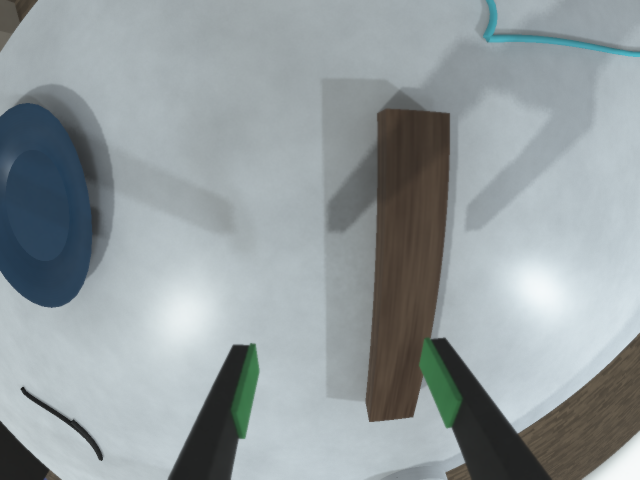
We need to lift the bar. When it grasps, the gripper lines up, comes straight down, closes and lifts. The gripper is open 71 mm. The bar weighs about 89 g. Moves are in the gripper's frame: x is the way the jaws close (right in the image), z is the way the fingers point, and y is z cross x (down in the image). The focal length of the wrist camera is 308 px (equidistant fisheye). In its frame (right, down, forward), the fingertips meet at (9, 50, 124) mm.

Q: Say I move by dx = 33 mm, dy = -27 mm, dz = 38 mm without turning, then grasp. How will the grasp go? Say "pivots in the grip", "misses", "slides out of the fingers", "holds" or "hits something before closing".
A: misses

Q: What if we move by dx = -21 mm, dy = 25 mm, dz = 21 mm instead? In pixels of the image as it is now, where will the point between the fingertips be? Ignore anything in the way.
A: (296, 369)

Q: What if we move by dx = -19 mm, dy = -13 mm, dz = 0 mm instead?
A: (295, 332)
